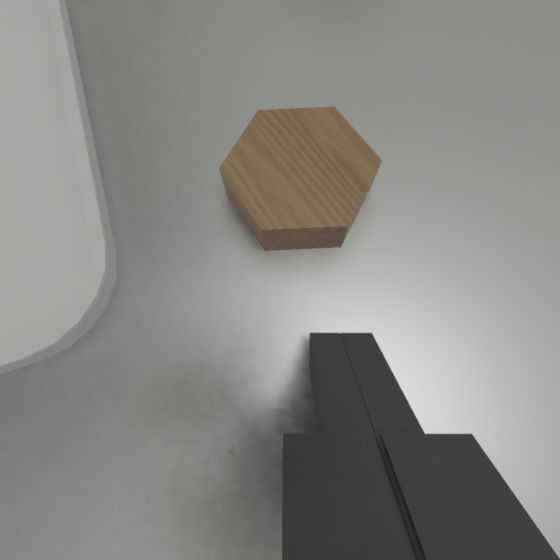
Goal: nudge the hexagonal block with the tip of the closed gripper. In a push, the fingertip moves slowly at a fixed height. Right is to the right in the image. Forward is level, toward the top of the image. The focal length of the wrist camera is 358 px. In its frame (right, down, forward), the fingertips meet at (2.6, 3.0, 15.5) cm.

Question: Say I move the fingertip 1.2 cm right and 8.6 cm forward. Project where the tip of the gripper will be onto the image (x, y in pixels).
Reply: (355, 179)

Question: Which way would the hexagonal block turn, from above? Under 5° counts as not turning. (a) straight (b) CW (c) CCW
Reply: c
